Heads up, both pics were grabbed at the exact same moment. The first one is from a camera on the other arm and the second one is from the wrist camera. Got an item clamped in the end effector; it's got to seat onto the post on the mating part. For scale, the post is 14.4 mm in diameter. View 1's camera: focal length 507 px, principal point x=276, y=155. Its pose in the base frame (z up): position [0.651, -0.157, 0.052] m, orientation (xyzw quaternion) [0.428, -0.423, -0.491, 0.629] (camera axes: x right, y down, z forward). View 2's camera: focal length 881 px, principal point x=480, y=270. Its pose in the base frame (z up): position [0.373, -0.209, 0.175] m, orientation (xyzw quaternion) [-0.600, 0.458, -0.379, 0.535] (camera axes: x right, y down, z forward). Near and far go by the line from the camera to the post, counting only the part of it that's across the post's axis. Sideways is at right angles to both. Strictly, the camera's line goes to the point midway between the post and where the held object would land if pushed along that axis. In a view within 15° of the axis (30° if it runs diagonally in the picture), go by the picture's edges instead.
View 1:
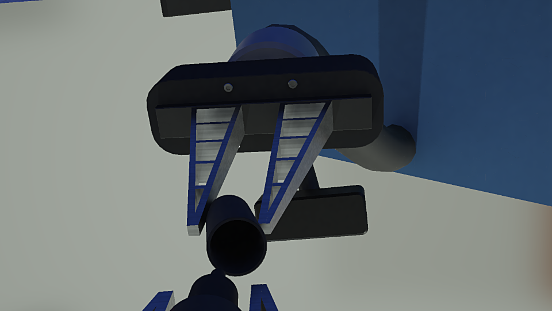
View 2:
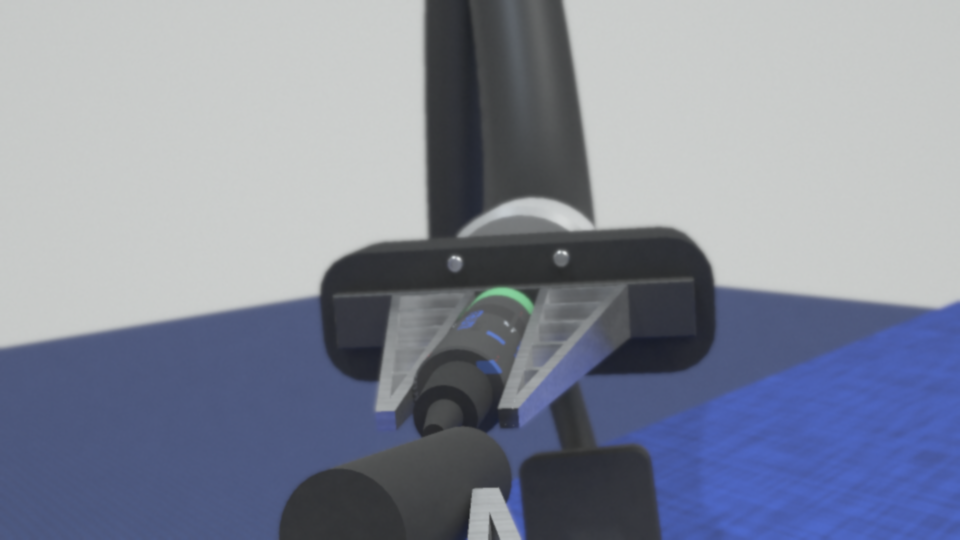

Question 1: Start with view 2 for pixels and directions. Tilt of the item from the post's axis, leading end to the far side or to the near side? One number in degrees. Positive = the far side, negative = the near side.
6
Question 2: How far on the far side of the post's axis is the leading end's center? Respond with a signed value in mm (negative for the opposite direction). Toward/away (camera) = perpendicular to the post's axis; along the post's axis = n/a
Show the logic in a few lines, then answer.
View 2: leading end at x=464, y=477, post at x=434, y=435
View 1: leading end at x=237, y=246, post at x=218, y=275
Let g be the gap along the axis, d the offset away from view 2's camera, and s the offset to the right in view 2
s ≈ 8.3 mm
In view 2 it looks 3.4 mm out along the axis: 0.37 g + 0.92 d - 0.06 s = 3.4
In view 1 it looks 3.9 mm across the axis (right is positive): -0.73 d + 0.68 s = 3.9
Solving: g = 4.6 mm, d = 2.4 mm
So: 2.4
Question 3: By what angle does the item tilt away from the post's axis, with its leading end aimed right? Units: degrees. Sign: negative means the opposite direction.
13
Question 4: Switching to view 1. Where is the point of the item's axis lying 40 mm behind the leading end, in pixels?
x=229, y=221
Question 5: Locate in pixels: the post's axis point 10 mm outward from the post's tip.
x=221, y=258
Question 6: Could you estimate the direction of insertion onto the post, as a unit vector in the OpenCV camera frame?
[0.01, 0.27, -0.96]
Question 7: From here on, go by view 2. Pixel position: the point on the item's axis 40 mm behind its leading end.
x=369, y=525
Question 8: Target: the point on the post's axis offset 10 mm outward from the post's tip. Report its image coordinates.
x=422, y=454
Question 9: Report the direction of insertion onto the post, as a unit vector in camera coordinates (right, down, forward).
[0.15, -0.14, 0.98]
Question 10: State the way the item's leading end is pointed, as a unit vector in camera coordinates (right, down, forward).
[0.30, 0.06, 0.95]
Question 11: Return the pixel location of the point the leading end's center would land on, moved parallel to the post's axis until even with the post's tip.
x=468, y=468
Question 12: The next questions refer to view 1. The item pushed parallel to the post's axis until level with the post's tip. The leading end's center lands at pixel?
x=236, y=253
